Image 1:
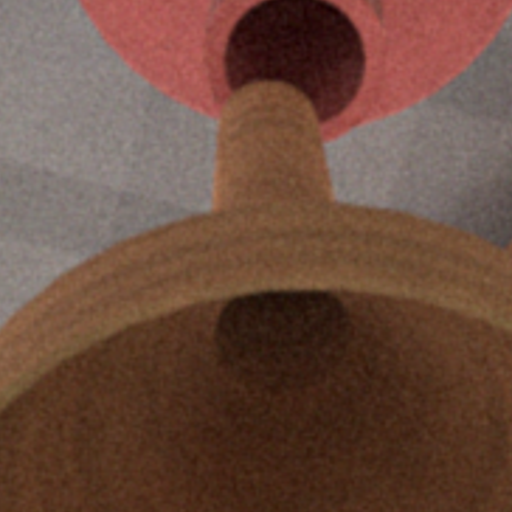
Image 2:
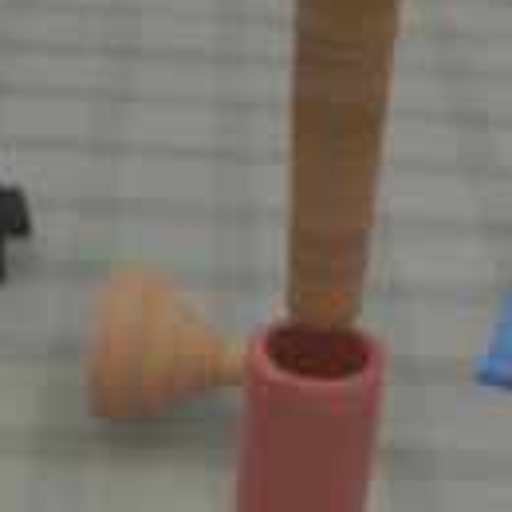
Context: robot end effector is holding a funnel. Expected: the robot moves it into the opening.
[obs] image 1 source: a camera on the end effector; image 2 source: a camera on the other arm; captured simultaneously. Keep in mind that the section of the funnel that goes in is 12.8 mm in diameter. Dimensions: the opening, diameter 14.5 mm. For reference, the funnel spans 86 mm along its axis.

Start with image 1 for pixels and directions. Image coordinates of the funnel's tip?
[268, 129]

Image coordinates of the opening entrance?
[294, 62]

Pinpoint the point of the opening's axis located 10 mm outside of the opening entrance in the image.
[294, 97]

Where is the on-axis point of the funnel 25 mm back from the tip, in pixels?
[275, 227]

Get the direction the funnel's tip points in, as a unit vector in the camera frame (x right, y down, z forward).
[-0.04, -0.49, 0.87]

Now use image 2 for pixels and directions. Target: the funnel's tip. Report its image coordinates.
[323, 308]

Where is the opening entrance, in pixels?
[317, 350]

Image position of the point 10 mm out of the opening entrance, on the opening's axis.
[325, 284]

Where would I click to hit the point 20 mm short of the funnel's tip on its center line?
[334, 174]

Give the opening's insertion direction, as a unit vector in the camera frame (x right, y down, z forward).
[-0.07, 0.79, 0.61]

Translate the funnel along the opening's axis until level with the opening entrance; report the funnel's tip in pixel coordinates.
[321, 324]

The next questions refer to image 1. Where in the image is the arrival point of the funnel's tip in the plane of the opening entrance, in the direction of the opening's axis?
[268, 119]

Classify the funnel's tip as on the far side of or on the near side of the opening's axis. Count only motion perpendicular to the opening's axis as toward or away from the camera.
Far side

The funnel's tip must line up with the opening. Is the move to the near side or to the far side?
Near side

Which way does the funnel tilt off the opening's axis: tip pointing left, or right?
Left

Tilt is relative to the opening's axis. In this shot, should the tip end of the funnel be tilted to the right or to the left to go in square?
It should be tilted to the right.

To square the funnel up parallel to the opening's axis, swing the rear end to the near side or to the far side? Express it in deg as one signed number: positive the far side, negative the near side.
1.2

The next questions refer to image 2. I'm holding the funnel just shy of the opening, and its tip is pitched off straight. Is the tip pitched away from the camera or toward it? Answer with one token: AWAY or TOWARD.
AWAY

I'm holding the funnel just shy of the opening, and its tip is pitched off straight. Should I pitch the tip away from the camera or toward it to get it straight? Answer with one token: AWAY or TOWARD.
TOWARD
